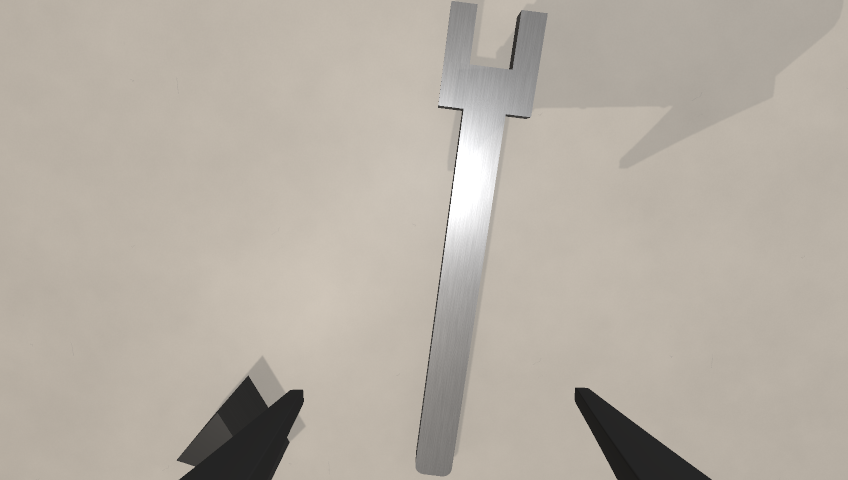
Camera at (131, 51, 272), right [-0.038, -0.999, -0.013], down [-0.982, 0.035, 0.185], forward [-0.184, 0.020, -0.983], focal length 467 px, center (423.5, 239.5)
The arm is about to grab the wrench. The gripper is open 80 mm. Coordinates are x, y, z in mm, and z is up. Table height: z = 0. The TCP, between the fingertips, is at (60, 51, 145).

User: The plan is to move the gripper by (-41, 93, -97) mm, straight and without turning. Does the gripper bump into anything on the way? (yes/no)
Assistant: no

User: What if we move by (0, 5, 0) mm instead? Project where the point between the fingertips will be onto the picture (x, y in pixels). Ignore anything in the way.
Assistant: (422, 395)

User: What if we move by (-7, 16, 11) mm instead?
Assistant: (380, 440)

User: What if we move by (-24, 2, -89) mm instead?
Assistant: (432, 348)
